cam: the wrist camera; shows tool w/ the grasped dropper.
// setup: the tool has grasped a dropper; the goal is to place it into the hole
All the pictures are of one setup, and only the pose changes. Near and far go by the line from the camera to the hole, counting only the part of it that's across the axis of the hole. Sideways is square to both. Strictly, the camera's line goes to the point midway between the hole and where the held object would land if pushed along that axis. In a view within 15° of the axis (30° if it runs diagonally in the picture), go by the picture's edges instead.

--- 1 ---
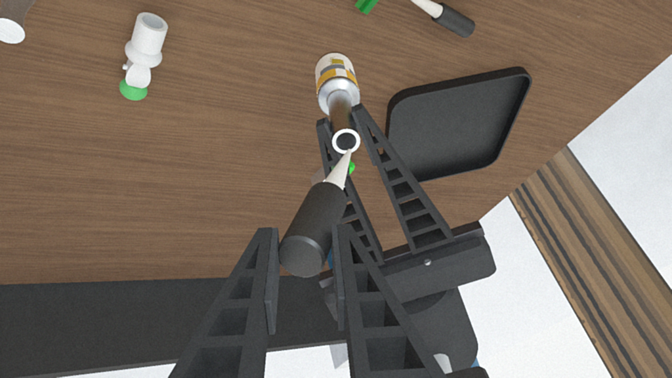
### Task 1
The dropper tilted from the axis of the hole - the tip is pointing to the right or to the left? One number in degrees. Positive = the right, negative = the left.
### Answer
+13.5
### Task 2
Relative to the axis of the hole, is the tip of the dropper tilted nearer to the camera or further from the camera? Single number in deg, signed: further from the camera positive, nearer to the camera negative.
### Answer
+10.3
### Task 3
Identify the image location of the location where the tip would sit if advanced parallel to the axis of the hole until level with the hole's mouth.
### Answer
[346, 135]

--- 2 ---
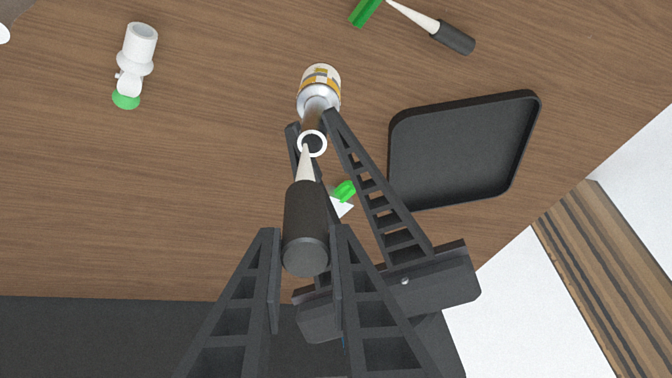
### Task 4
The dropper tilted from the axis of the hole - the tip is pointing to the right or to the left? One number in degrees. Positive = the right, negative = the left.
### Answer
-4.1
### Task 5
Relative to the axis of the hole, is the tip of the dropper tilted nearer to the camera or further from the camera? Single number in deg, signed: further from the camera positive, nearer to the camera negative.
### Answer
+2.0
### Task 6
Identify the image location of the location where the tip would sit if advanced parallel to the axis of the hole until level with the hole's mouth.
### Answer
[305, 142]

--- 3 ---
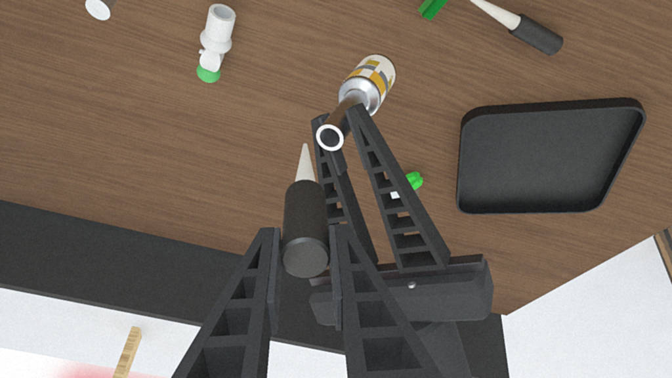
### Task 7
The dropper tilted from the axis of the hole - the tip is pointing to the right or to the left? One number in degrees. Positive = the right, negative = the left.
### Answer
-14.8
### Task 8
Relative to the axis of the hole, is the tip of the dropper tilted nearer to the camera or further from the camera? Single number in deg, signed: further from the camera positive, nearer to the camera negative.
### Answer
+16.0
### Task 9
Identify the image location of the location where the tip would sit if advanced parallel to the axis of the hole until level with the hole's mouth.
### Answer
[315, 132]

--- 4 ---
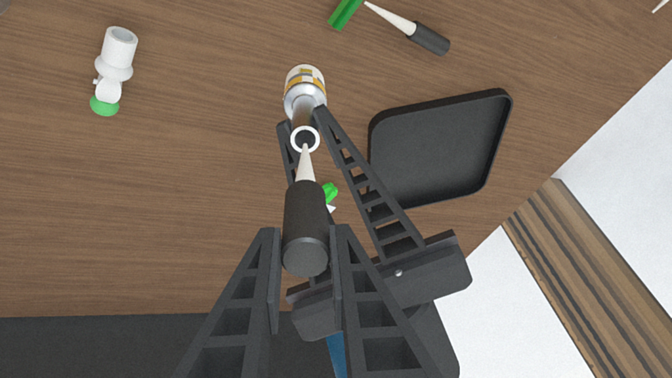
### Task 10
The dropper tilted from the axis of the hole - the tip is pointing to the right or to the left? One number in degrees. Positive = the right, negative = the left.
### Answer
0.0
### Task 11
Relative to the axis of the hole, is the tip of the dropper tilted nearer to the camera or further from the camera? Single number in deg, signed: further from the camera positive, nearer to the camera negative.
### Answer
0.0
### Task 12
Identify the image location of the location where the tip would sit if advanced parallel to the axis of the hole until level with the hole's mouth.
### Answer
[305, 139]

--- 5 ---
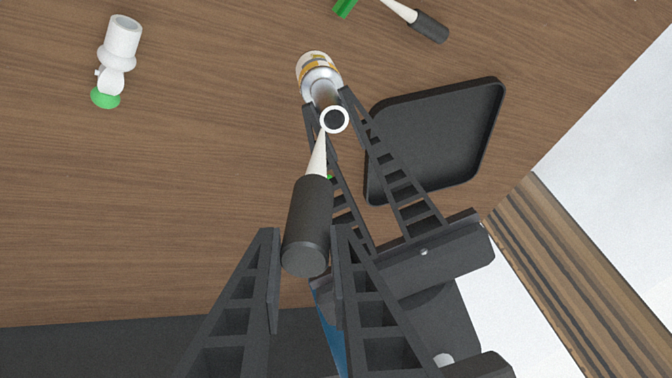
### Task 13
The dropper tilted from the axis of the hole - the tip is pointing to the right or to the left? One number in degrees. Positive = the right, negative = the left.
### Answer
+11.5
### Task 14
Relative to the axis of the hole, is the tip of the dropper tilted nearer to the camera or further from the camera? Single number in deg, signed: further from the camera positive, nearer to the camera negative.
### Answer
-2.8
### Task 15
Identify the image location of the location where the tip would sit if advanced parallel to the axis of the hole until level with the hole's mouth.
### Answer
[320, 121]

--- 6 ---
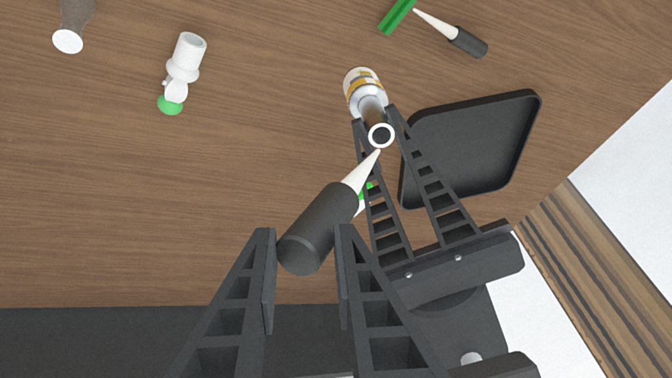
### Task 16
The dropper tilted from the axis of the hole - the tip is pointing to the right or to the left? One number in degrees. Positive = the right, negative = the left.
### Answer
+22.9
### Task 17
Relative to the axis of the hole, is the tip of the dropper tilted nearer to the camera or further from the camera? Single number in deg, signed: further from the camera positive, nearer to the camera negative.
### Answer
+10.3
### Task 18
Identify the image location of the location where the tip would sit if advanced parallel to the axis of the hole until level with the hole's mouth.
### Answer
[368, 124]

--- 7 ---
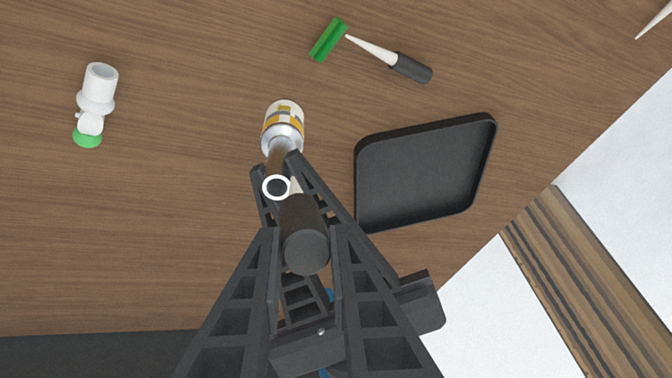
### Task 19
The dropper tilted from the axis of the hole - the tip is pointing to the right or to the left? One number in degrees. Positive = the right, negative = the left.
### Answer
-3.0
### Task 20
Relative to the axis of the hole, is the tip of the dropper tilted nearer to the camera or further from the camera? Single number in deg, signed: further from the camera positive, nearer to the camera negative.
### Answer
+12.6
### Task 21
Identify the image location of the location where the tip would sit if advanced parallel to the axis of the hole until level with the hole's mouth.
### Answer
[292, 177]

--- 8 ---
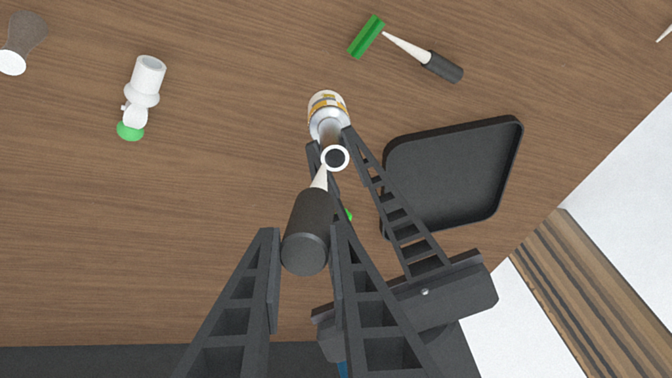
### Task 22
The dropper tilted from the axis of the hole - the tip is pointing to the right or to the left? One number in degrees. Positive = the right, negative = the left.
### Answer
+5.8
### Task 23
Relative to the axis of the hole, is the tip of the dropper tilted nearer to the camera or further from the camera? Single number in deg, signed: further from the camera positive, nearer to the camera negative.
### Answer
+3.7
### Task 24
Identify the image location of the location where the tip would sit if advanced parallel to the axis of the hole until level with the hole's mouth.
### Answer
[323, 158]
